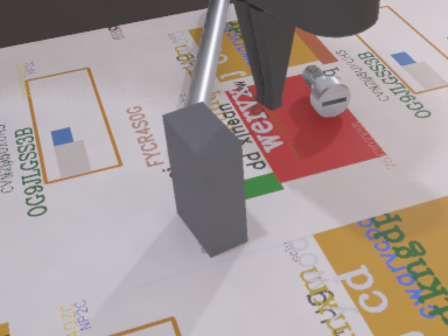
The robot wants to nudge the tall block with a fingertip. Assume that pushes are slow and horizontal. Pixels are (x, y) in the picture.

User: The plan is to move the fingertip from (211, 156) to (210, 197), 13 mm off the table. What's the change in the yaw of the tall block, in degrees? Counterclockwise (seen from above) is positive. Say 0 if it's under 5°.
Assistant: 0

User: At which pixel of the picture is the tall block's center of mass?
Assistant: (206, 180)

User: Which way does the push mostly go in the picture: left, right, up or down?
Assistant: down
